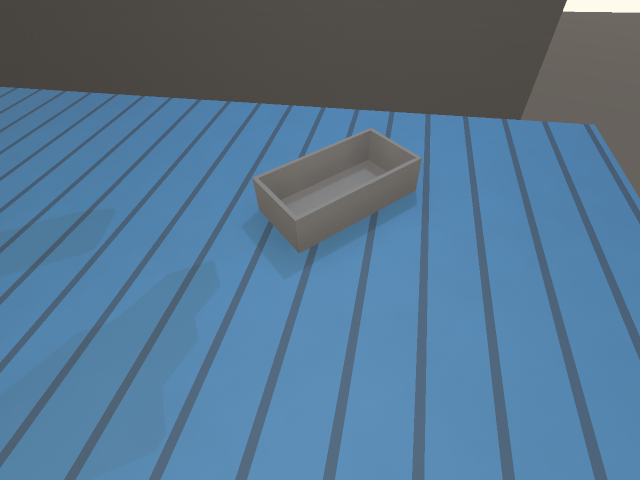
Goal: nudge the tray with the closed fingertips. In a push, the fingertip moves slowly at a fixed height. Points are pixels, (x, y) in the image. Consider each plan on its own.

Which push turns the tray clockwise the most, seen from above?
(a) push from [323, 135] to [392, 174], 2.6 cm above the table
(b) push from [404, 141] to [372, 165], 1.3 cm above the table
(a)

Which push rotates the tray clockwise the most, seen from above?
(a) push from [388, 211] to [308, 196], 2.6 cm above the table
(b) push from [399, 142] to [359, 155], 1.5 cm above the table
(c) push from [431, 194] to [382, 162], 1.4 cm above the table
(a)

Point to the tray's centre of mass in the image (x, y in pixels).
[338, 188]
